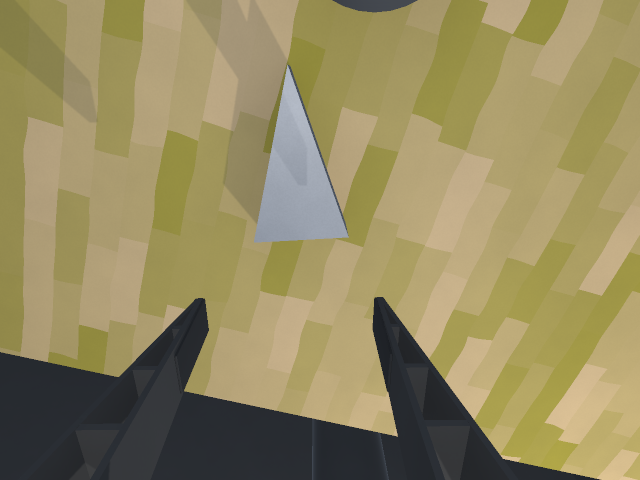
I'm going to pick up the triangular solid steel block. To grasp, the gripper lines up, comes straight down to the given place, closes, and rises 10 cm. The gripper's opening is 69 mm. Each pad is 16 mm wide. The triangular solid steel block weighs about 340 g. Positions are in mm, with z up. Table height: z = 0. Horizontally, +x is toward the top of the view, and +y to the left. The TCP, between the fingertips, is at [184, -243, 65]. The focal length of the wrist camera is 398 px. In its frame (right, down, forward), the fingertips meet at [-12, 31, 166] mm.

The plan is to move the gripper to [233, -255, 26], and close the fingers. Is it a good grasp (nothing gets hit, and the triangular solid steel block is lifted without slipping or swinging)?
No
